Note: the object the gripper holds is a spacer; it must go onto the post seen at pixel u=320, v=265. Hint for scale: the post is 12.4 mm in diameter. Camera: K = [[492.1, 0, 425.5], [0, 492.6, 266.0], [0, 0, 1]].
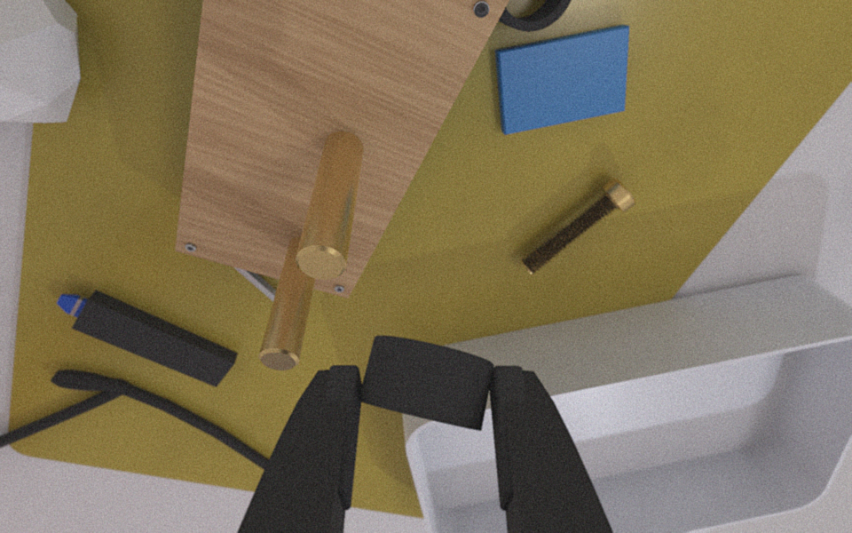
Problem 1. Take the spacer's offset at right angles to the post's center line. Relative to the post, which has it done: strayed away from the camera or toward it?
away

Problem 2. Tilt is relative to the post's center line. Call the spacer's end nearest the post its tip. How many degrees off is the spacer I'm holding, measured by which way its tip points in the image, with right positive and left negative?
9.5°

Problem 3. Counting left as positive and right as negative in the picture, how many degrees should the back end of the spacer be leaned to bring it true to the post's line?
-9.5°

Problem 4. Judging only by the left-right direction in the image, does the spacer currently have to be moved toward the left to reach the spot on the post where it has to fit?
Yes

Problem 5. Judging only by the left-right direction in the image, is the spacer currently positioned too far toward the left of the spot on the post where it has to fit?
No

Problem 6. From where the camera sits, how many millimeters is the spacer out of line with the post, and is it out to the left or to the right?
29 mm, to the right

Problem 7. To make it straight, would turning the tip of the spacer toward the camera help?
No

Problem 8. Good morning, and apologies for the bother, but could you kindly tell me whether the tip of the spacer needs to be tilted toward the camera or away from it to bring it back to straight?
Away

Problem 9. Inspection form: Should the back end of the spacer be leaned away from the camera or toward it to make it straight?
The back end should be leaned 28.3° toward the camera.
